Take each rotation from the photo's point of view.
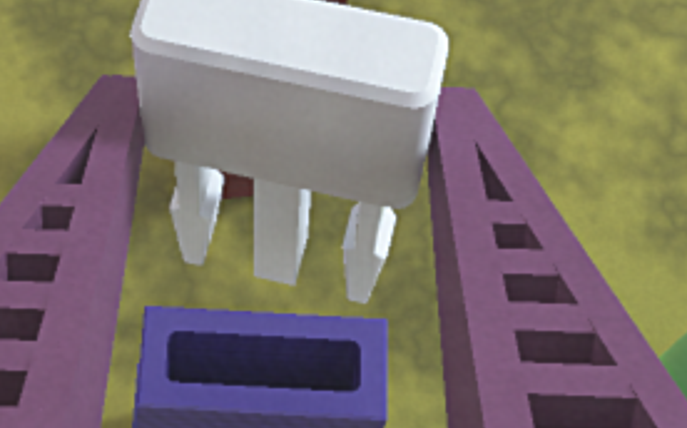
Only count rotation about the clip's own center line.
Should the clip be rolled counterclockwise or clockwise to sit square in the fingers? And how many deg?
12 deg counterclockwise
